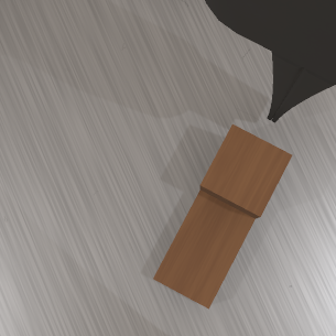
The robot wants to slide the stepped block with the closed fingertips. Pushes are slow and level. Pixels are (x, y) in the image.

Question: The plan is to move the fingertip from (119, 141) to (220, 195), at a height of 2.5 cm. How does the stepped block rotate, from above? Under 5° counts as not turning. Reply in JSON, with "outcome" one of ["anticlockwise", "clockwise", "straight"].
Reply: {"outcome": "straight"}
